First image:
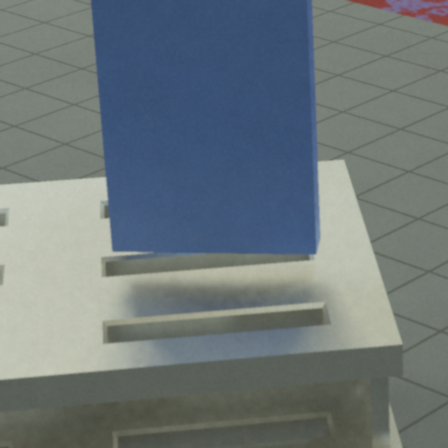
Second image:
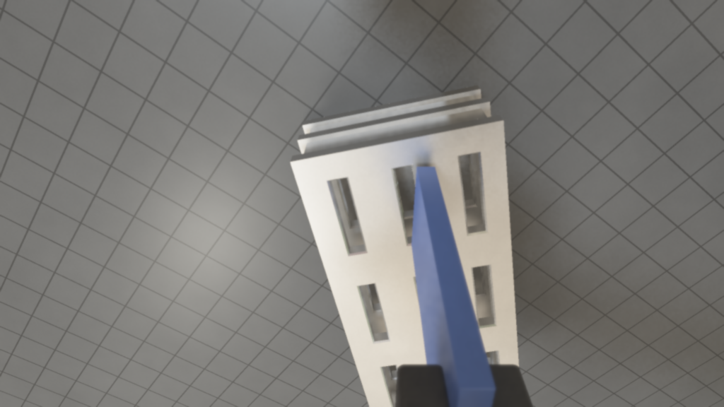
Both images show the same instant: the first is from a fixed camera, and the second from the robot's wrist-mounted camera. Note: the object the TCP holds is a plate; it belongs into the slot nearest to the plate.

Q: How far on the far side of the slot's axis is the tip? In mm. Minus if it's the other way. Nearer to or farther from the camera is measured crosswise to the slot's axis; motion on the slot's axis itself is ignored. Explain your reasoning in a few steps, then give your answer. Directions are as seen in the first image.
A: The first image: tip at (217, 245), slot at (207, 258)
The second image: tip at (422, 207), slot at (409, 207)
Let g be the gap along the axis, d the offset away from the first image's camera, and s the offset to the right in the first image
s ≈ 1.8 mm
In the first image it looks 2.1 mm out along the axis: 0.91 g + 0.42 d = 2.1
In the second image it looks 4.8 mm across the axis (right is positive): -1.0 d + 0.01 s = 4.8
Solving: g = 4.5 mm, d = -4.8 mm
Final answer: -4.8
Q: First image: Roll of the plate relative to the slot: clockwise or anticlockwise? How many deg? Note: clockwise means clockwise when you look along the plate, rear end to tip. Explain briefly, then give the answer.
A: Across its tip, its midline runs from (115, 244) to (318, 247)
Matched to the slot, that would run from (113, 253) to (318, 238)
So it's rolled about 12° clockwise
Final answer: 12 degrees clockwise
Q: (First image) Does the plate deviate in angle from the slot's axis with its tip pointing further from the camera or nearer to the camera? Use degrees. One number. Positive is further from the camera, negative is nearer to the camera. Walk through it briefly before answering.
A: If it were straight, the plate would be seen about 65° from end-on
It's seen about 66° from end-on
Its rear end leans 66 - 65 = 1° further from the camera, so its tip points nearer to the camera
Final answer: -1
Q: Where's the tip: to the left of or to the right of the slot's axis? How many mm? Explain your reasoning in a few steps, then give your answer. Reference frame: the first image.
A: Tip at (217, 245), slot at (207, 258)
Gap along the axis ≈ 4.6 mm
Pushed straight in, it lands at (218, 269)
Its miss has a component of 10.1 px to the right
Scale that way ≈ 5.72 px/mm
Offset = 10.1 / 5.72 = 1.8 mm
Final answer: 1.8 mm right
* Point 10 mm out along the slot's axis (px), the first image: (204, 206)
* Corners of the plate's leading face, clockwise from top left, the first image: (119, 236), (320, 239), (316, 255), (112, 252)
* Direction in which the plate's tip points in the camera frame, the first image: [0.01, 0.91, 0.41]
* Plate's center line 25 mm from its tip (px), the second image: (429, 245)
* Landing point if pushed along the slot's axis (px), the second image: (421, 201)
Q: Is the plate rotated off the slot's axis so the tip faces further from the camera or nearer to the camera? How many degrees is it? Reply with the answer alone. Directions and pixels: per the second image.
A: 0 degrees
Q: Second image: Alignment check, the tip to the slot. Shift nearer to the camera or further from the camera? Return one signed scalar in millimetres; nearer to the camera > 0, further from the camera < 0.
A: -1.6
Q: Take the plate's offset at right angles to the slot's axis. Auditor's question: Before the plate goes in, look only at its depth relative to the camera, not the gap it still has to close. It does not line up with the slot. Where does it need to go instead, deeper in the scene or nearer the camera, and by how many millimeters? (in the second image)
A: Deeper in the scene, 1.6 mm
